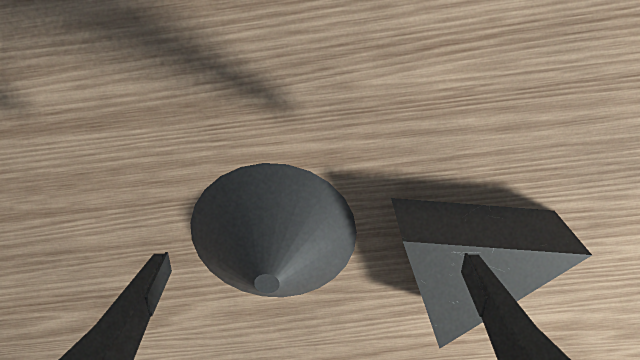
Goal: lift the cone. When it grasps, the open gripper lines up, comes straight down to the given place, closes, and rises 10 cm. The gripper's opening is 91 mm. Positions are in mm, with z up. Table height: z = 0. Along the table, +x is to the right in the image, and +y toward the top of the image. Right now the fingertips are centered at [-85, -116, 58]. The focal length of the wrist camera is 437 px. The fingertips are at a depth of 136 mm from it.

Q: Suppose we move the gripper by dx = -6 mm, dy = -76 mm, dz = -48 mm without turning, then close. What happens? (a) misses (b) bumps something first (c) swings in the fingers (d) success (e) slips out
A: a
